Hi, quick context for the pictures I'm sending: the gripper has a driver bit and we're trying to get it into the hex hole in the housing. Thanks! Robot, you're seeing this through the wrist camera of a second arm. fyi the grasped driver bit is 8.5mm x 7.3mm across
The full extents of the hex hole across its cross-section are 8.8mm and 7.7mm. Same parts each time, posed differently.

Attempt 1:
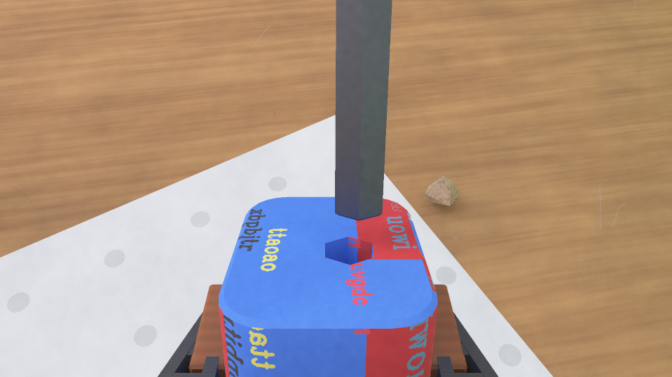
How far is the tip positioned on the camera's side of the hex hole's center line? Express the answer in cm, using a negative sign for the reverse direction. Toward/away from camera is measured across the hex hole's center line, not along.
-0.33

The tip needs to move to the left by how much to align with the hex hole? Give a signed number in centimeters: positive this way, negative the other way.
0.13
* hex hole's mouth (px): [349, 250]
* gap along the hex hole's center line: 0.54 cm

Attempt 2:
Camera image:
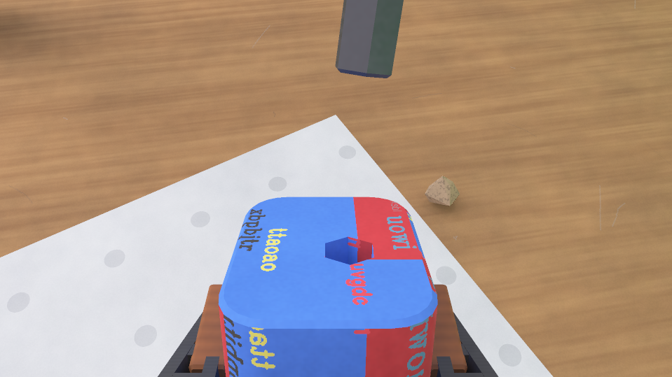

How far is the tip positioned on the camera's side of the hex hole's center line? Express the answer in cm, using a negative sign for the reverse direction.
-0.10

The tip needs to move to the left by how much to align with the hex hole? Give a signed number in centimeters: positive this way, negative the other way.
0.13
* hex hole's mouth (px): [349, 250]
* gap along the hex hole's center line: 2.74 cm

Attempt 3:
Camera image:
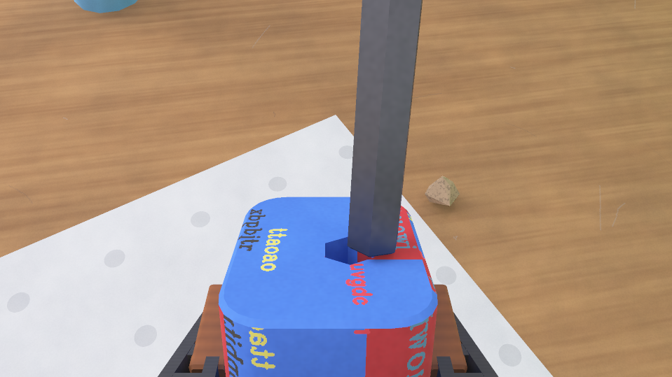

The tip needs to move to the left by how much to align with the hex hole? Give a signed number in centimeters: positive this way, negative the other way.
0.36
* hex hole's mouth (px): [349, 250]
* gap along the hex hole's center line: 0.09 cm

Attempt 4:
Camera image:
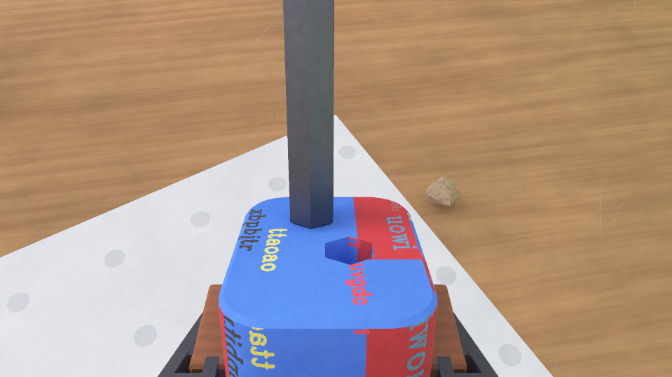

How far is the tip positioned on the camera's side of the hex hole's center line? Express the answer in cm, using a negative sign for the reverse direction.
-1.04

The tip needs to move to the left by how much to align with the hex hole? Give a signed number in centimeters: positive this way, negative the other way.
-0.62
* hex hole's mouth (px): [349, 250]
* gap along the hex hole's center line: 0.02 cm
